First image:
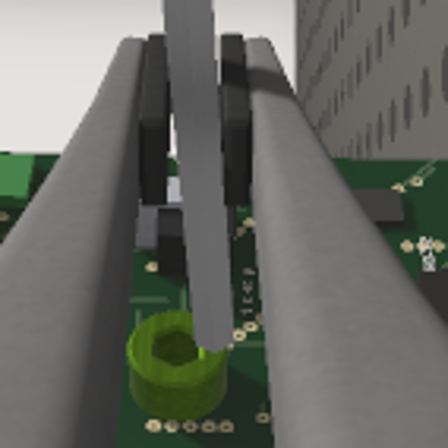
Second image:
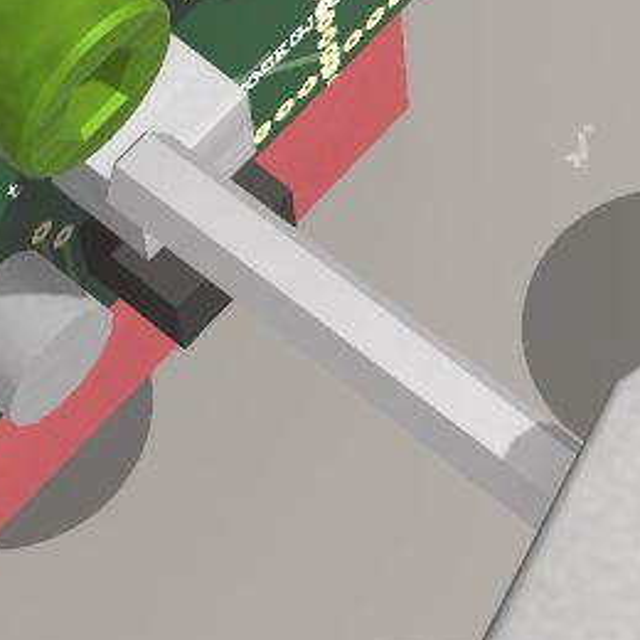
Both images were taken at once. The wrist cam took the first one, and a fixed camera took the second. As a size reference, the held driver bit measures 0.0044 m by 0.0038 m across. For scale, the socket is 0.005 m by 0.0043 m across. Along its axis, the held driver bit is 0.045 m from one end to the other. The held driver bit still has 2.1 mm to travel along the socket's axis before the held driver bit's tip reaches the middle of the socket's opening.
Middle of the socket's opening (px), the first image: [177, 345]
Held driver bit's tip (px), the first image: [214, 337]
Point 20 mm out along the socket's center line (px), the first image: [175, 204]
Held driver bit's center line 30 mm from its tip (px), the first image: [196, 104]
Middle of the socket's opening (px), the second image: [101, 93]
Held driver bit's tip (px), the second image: [133, 164]
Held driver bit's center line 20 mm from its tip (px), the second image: [461, 413]
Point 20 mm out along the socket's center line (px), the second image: [433, 355]
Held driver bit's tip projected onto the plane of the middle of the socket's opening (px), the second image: [100, 138]
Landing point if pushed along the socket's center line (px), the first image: [214, 350]
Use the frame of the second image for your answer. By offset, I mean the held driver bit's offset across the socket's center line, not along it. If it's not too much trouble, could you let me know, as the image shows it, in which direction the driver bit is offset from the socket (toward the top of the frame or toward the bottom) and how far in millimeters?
Toward the bottom of the frame, 1.6 mm
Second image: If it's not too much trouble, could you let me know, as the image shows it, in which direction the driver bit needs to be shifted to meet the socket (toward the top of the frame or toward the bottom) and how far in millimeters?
Toward the top of the frame, 1.6 mm
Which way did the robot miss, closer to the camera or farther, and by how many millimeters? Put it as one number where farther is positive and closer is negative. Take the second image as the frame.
+3.4 mm
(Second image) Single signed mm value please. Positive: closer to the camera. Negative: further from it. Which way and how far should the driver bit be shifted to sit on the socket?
3.4
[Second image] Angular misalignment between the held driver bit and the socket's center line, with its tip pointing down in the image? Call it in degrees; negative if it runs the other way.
+1
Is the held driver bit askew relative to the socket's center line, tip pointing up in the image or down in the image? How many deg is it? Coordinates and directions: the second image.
Down, 1 degree
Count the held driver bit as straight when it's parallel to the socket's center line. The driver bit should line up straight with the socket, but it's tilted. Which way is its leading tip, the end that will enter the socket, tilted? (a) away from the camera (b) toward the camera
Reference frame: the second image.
a
